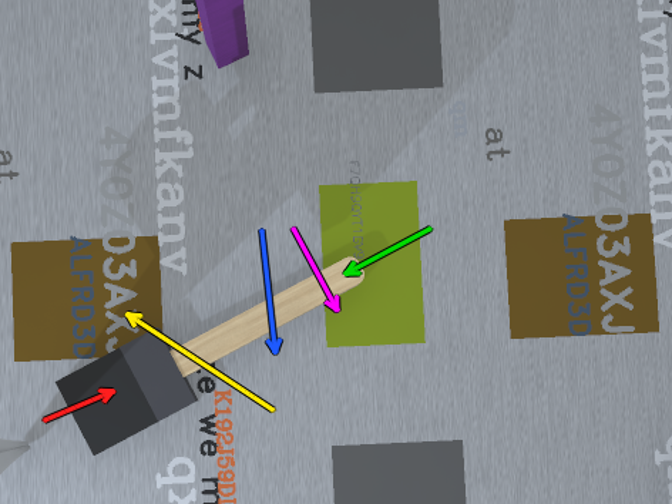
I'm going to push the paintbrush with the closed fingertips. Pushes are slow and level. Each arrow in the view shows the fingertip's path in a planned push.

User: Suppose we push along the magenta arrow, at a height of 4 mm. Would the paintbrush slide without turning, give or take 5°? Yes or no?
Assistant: No
